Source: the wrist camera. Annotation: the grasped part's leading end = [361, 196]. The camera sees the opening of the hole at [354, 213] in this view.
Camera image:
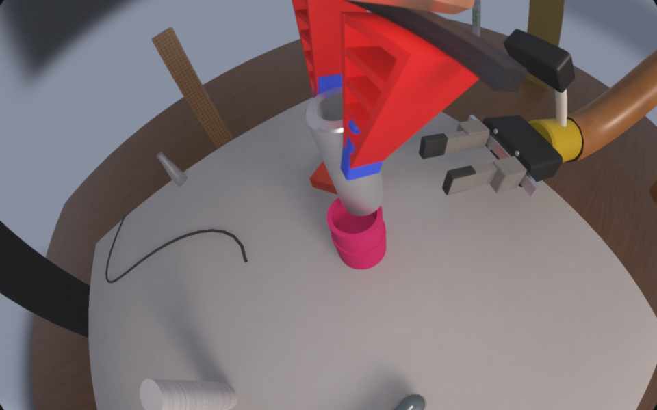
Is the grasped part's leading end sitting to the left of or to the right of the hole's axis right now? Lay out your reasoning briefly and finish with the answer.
Lower end at [361, 196], hole at [354, 213]
Gap along the axis ≈ 12.5 mm
Pushed straight in, it lands at [363, 205]
Its miss has a component of 10.9 px right
Scale that way ≈ 1.2 px/mm
Offset = 10.9 / 1.2 = 9.1 mm
=> Right
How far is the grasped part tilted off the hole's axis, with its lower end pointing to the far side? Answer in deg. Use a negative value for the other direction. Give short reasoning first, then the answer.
If it were straight, the grasped part would be seen about 39° from end-on
It's seen about 28° from end-on
Its top leans 39 - 28 = 11° to the near side, so its lower end points to the far side
=> 11
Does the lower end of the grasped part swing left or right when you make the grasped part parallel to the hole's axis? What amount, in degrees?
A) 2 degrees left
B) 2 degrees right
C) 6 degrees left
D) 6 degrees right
A
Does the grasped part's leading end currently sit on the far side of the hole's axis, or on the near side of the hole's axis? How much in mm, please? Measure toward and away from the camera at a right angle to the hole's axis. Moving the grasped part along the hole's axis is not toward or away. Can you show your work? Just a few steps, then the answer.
Lower end at [361, 196], hole at [354, 213]
Gap along the axis ≈ 12.5 mm
Pushed straight in, it lands at [363, 205]
Its miss has a component of 5.9 px to the far side
Scale that way ≈ 0.98 px/mm
Offset = 5.9 / 0.98 = 6.0 mm
=> 6.0 mm to the far side
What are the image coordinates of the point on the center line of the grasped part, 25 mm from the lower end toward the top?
[357, 180]
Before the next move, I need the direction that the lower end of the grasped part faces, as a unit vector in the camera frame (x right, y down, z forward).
[0.24, 0.43, 0.87]
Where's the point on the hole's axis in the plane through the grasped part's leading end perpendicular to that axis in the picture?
[351, 204]
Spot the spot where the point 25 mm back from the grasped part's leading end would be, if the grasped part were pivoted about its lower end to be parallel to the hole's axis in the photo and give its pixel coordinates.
[357, 175]
